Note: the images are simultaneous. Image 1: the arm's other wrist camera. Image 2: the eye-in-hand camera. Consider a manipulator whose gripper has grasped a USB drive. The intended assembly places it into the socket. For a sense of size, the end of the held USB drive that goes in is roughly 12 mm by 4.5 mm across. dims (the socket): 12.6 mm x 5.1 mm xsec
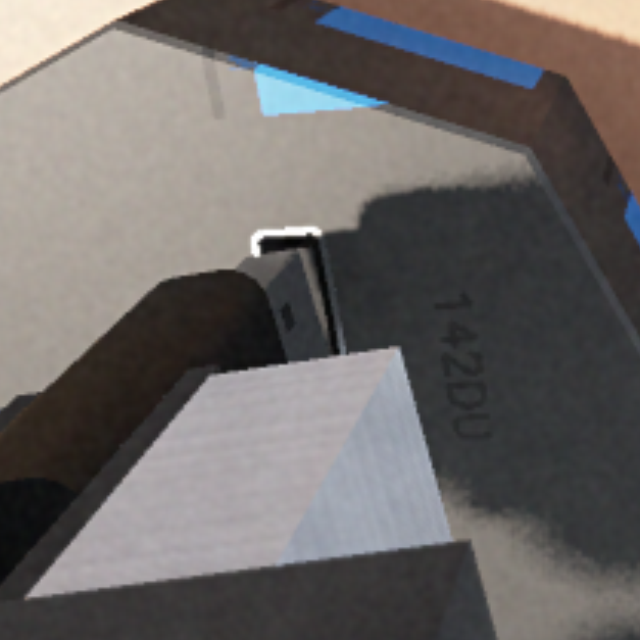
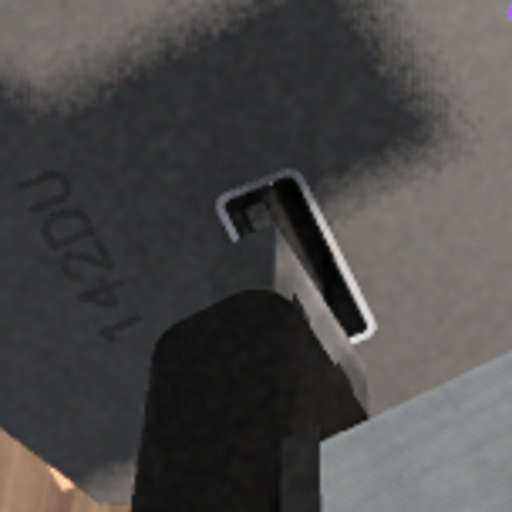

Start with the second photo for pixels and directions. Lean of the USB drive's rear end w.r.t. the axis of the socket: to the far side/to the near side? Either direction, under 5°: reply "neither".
neither
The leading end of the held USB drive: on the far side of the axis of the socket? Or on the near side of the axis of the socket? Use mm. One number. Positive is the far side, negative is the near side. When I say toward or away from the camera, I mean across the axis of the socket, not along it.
1
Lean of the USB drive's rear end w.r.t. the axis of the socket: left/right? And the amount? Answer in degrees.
0°
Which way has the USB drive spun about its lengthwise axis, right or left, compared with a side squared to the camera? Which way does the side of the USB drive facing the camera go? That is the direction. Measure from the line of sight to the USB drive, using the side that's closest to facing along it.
Left
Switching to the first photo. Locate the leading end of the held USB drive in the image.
(292, 322)
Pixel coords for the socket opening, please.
(301, 307)
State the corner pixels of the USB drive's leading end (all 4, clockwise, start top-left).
(243, 256), (299, 247), (340, 387), (286, 395)
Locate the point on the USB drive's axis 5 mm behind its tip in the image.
(271, 350)
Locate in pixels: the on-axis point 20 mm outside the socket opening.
(210, 425)
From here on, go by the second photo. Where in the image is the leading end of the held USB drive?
(290, 309)
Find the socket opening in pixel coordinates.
(296, 266)
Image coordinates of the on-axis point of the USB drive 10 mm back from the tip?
(290, 408)
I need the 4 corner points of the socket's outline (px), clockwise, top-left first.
(221, 202), (293, 173), (370, 329), (300, 356)
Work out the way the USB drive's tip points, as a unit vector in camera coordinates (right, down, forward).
[0.00, -0.29, 0.96]
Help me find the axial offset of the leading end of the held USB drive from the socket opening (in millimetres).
4 mm
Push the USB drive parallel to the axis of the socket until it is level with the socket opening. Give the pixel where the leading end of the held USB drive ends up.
(290, 275)
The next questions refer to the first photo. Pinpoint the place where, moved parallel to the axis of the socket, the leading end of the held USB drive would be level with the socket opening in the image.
(308, 302)
